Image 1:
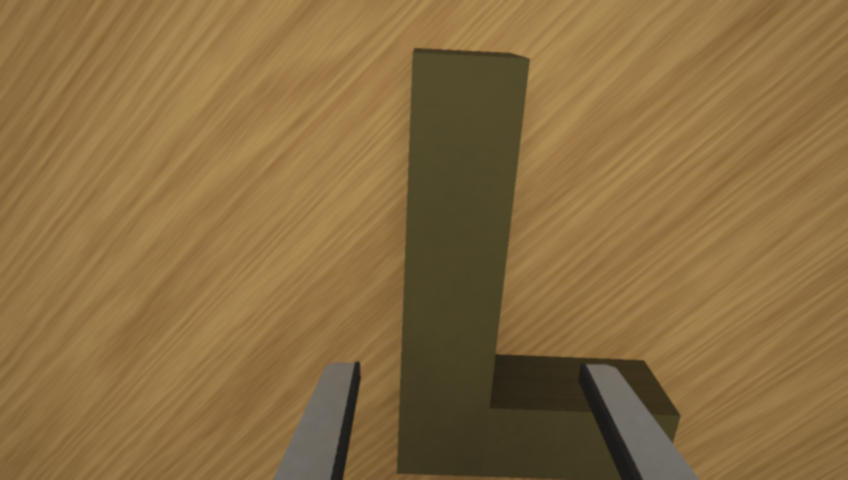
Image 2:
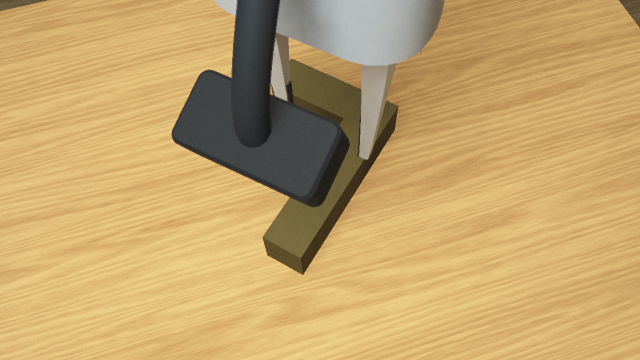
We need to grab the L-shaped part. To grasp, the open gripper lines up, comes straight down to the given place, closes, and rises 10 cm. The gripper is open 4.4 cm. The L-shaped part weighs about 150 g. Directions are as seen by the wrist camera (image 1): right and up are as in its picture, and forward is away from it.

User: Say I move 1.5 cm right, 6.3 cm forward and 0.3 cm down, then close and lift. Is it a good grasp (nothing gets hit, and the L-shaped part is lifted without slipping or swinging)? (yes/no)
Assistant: no
